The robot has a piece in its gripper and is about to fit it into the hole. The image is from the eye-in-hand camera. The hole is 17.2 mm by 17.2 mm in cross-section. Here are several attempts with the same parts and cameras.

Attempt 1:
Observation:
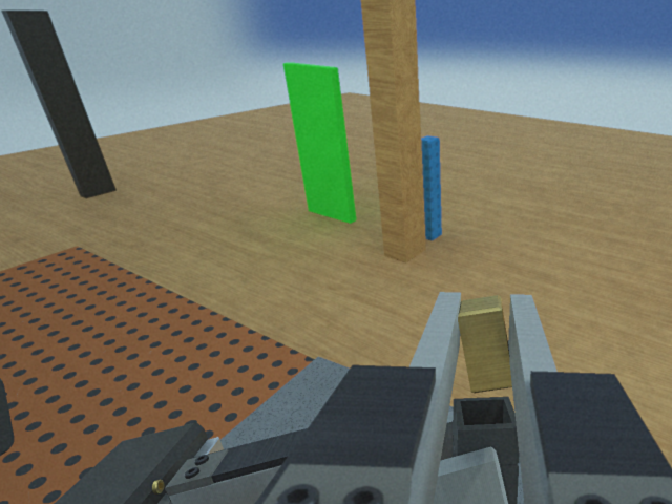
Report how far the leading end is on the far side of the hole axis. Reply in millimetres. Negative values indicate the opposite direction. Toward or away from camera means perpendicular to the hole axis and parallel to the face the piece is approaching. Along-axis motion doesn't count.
-0.4
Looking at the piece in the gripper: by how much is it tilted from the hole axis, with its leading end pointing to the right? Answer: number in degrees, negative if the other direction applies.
+11
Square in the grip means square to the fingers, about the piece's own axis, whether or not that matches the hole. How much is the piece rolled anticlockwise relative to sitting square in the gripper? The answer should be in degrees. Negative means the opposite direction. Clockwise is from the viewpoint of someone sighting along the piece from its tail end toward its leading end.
0
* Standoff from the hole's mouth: 12.5 mm

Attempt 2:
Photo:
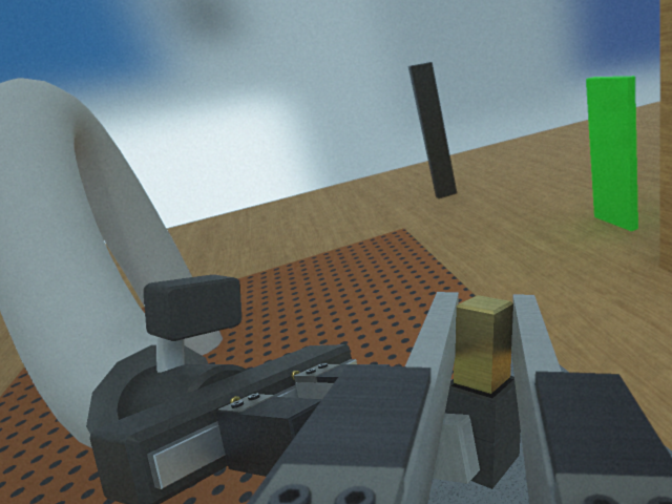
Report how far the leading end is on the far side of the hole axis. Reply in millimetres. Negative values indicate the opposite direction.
-0.3
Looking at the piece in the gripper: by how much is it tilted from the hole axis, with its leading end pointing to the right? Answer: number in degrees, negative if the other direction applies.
0
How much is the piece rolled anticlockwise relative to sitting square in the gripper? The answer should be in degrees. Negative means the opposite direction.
-28
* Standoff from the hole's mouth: 0.4 mm

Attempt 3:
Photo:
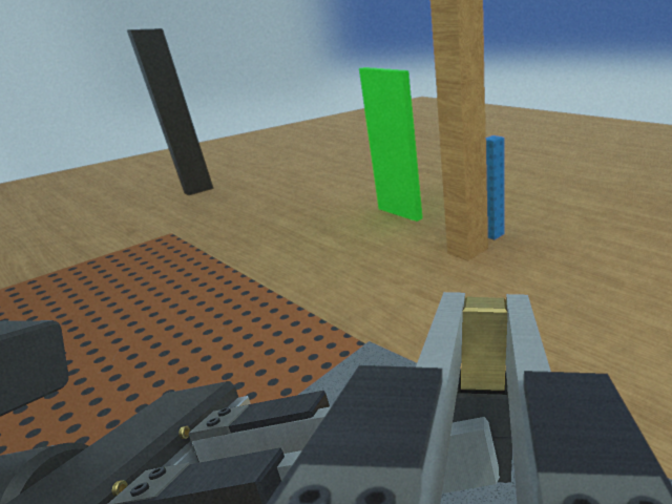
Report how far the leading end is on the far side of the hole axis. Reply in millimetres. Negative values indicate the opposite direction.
0.0
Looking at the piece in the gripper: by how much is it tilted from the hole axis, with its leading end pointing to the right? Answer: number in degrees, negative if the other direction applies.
0
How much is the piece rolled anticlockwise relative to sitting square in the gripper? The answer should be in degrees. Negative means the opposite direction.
0
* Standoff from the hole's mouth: 0.1 mm

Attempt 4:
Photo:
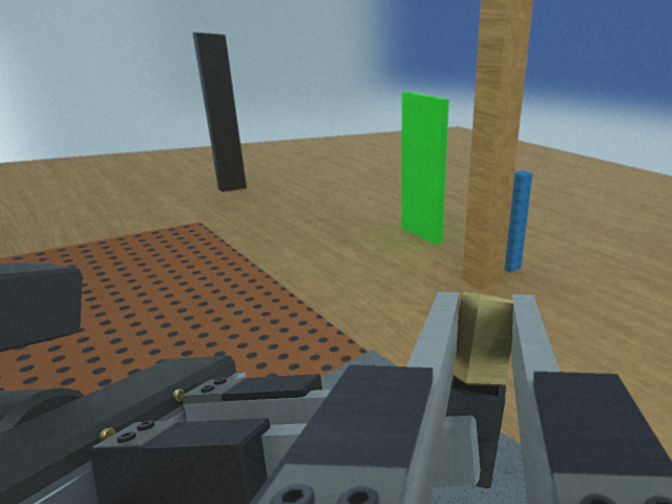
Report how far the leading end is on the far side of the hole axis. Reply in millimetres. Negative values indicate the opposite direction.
-4.5
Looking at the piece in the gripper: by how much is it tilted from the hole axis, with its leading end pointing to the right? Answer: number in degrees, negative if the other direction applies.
0
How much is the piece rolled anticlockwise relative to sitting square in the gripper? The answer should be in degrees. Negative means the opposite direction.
+27
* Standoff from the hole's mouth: 2.6 mm

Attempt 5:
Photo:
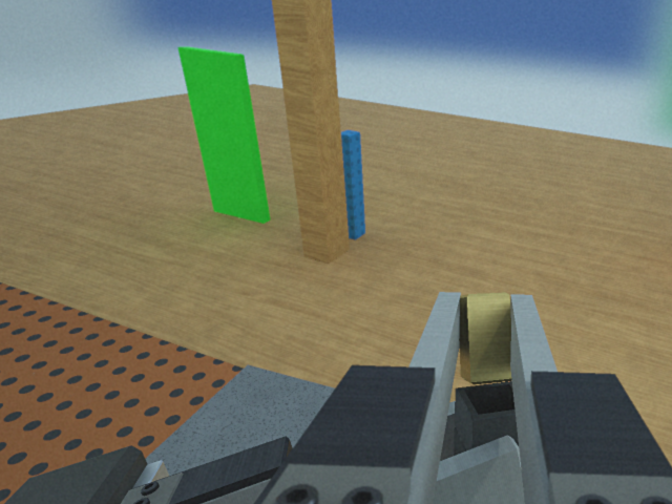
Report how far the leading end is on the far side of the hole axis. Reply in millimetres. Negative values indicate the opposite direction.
+4.6
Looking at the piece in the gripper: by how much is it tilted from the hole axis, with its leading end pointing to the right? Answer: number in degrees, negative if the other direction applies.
+5
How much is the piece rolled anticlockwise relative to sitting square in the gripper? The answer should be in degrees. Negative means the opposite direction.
+16
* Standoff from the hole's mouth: 4.3 mm

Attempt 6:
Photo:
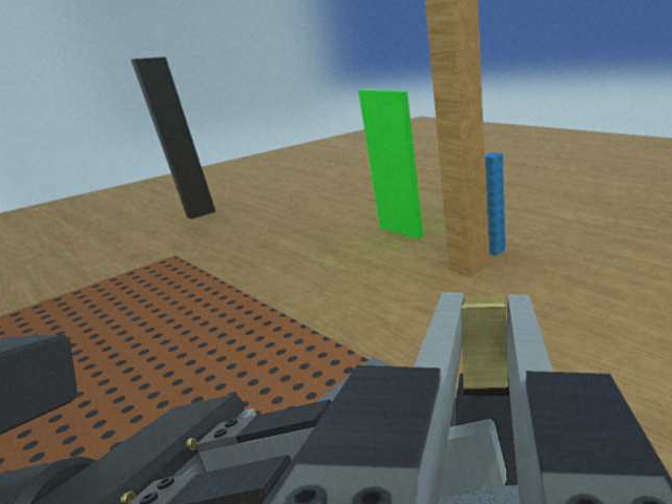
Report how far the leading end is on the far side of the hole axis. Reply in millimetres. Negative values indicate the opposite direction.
-2.9
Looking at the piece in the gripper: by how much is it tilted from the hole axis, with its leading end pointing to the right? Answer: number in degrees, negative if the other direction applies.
+2
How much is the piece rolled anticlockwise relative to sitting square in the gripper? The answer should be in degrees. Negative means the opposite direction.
0
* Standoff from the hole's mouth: 2.4 mm

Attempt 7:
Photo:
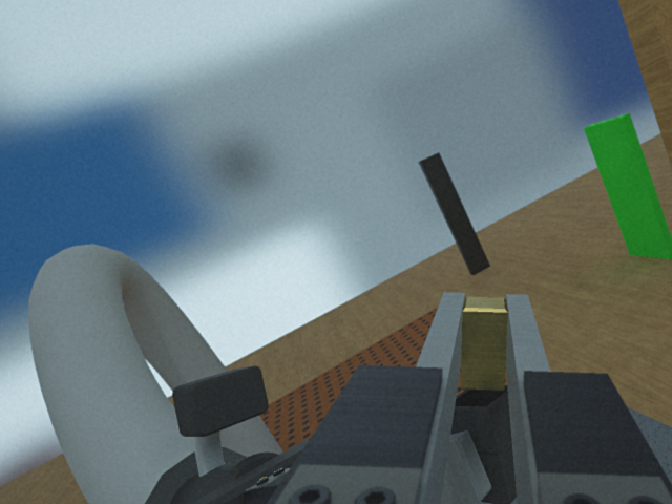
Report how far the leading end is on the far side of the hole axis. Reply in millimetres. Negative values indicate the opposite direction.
+2.9
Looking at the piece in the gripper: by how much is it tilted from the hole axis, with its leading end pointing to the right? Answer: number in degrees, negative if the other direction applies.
-13
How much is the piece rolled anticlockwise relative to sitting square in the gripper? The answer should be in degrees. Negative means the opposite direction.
0
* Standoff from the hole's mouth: 3.9 mm

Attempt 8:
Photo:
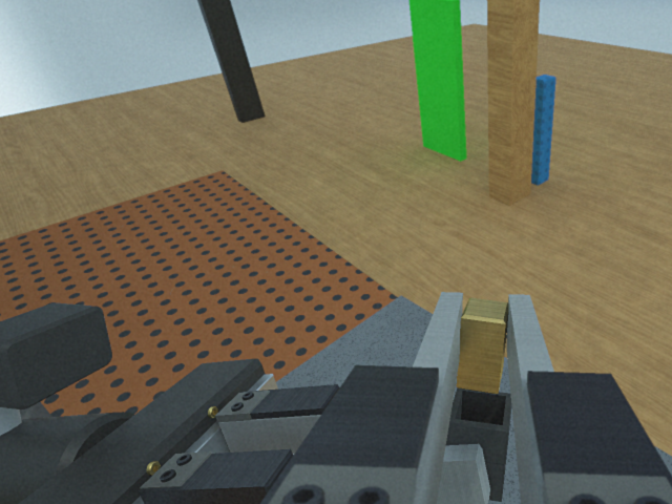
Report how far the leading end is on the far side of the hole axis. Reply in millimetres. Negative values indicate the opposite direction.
+3.4
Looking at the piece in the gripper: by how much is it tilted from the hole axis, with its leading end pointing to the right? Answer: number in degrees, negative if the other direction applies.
0
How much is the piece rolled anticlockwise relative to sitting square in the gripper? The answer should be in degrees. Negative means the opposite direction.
-8
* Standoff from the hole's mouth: 9.2 mm
